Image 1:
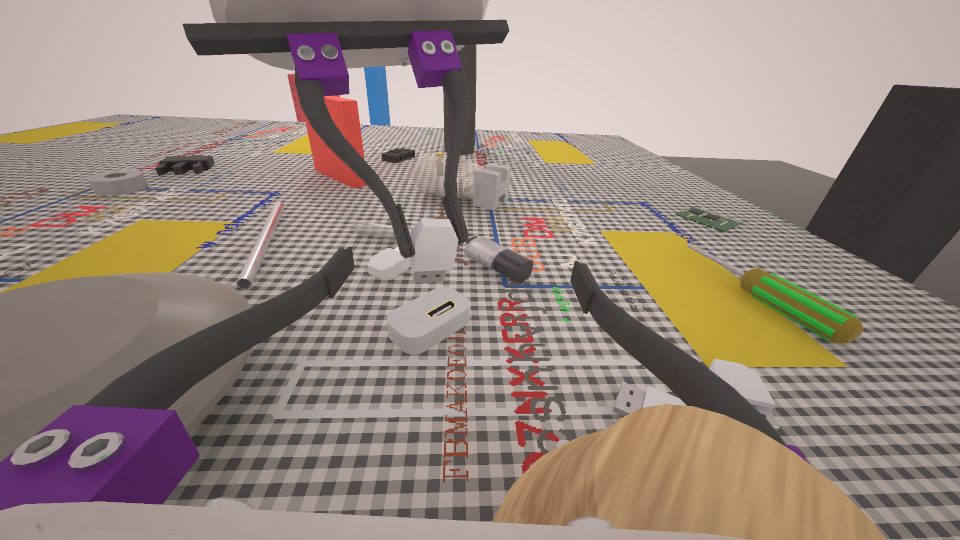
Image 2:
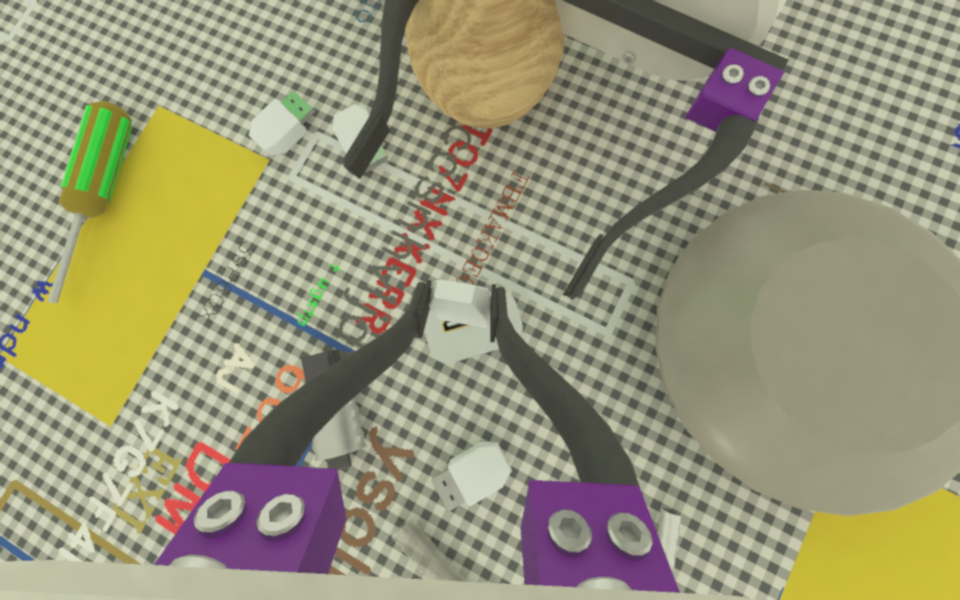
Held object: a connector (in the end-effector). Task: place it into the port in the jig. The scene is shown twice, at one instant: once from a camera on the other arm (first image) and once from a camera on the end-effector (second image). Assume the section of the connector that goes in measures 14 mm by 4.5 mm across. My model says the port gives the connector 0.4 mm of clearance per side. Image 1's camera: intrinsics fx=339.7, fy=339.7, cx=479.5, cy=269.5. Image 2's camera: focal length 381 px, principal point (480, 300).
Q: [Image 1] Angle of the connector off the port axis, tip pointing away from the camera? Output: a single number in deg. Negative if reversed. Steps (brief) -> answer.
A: If it were straight, the connector would be seen about 56° from end-on
It's seen about 48° from end-on
Its tail end leans 56 - 48 = 8° closer to the camera, so its tip points farther from the camera
Answer: 8

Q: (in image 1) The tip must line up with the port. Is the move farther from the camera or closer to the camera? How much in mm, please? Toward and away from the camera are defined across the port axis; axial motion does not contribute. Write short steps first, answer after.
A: Tip at (429, 279), port at (442, 309)
Gap along the axis ≈ 18.6 mm
Pushed straight in, it lands at (430, 312)
Its miss has a component of 2.2 px closer to the camera
Scale that way ≈ 1.32 px/mm
Offset = 2.2 / 1.32 = 1.7 mm
Answer: 1.7 mm farther

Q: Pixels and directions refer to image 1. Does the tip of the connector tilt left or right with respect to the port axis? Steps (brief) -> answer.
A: Tip at (429, 279)
30 mm back along its center line: (436, 223)
If it were straight, that would be at (426, 217)
The difference has a component of 9.8 px right
At about 2.54 px/mm, that's 9.8 / 2.54 = 3.9 mm
Its tail end leans asin(3.9 / 30) = 7° that way, so its tip points left
Answer: Left

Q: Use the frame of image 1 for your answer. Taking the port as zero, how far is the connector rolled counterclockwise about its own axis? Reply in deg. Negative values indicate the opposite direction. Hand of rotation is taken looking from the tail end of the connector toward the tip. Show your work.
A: Across its tip, its midline runs from (413, 280) to (444, 278)
Matched to the port, that would run from (416, 285) to (440, 274)
So it's rolled about 28° clockwise
Answer: -28
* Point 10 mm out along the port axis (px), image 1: (442, 292)
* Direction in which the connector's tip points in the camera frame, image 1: [-0.19, 0.76, 0.62]
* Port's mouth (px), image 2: (459, 320)
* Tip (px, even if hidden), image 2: (470, 318)
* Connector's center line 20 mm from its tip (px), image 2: (460, 301)
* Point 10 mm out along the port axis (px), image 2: (457, 318)
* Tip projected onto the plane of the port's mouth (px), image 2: (474, 322)
